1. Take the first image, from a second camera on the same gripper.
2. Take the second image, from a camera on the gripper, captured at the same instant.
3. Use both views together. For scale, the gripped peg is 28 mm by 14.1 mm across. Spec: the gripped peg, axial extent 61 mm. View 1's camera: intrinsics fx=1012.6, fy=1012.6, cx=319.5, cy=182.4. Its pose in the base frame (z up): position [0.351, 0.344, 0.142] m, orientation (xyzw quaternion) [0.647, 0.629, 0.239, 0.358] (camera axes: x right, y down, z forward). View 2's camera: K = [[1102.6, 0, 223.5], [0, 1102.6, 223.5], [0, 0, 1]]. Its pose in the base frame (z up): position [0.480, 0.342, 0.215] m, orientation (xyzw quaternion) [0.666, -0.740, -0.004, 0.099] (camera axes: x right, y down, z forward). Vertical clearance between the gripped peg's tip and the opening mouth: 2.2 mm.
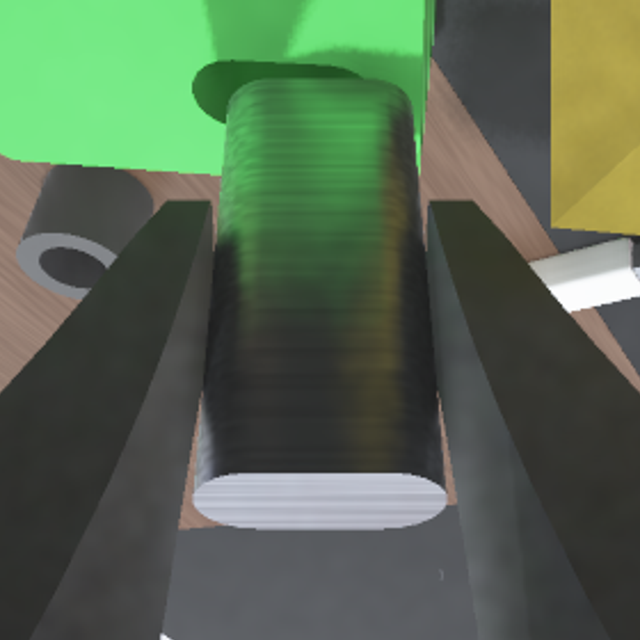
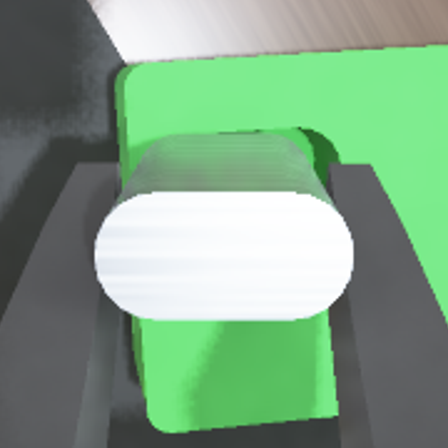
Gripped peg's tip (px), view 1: (320, 113)
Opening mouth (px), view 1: (284, 98)
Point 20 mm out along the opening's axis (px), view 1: (261, 200)
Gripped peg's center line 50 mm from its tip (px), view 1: (320, 409)
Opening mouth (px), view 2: (256, 175)
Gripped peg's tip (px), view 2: (224, 176)
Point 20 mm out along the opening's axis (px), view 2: (279, 188)
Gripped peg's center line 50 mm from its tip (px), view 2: (224, 236)
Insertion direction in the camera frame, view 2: [-0.14, -0.14, 0.98]
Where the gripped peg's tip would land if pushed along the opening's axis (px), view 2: (222, 175)
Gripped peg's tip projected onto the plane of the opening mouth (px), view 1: (322, 102)
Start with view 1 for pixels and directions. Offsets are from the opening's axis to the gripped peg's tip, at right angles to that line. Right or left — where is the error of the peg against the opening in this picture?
Right
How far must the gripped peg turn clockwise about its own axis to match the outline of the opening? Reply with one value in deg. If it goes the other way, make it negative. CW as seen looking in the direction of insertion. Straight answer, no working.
-3
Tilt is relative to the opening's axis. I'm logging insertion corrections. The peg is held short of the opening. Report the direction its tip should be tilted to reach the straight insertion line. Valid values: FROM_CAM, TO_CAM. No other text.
TO_CAM
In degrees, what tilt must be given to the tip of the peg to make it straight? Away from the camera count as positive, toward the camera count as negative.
-4°
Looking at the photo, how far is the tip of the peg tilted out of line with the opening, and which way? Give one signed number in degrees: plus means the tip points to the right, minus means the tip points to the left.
-8°
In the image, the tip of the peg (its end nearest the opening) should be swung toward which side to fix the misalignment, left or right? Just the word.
right
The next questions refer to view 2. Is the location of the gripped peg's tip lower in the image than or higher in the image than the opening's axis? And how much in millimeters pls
0 mm
